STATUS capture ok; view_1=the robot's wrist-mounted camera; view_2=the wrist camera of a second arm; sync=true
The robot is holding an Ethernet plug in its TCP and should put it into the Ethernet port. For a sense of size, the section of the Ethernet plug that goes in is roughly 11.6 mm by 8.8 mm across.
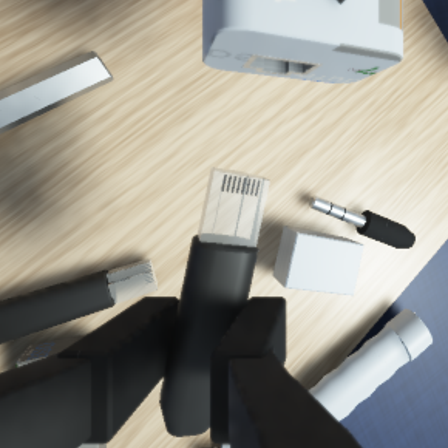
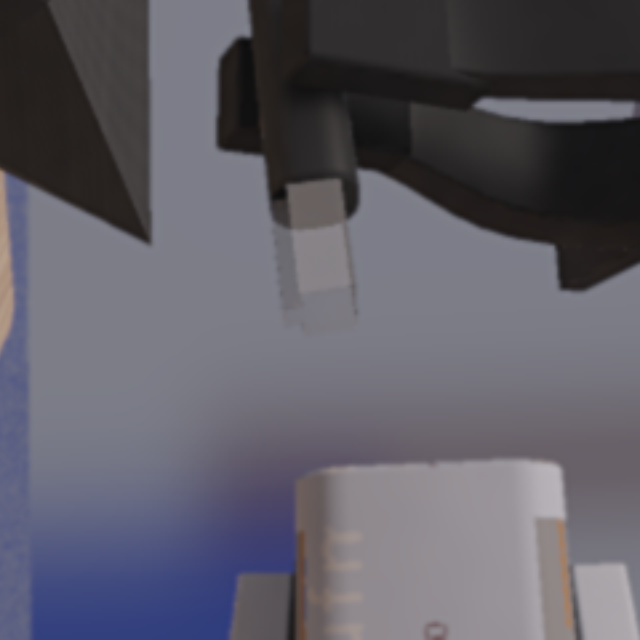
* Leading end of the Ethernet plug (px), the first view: (240,173)
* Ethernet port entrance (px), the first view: (281,65)
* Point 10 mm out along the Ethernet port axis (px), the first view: (281,114)
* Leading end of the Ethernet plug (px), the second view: (329,312)
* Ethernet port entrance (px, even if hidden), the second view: (394,497)
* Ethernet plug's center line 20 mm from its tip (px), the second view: (310,170)
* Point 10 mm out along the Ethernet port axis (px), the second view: (391,402)
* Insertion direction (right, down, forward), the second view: [0.05, 0.88, -0.47]
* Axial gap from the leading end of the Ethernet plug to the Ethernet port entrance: 22.2 mm
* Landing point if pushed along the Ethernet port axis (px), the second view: (331,509)
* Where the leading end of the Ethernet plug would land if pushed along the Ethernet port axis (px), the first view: (240,69)

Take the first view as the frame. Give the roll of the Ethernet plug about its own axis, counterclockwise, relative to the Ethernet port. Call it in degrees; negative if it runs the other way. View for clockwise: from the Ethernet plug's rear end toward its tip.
2

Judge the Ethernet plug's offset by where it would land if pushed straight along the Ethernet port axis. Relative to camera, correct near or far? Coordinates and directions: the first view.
Near

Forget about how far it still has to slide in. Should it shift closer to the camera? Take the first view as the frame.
Yes

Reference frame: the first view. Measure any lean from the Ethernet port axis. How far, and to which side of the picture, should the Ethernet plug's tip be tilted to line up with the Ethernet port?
12° to the left

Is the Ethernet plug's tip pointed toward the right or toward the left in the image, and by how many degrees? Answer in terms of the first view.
Toward the right, 12°

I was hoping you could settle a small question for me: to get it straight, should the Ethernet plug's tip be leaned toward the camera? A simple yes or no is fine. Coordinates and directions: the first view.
No

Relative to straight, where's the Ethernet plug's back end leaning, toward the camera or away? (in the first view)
It's leaning away from the camera.
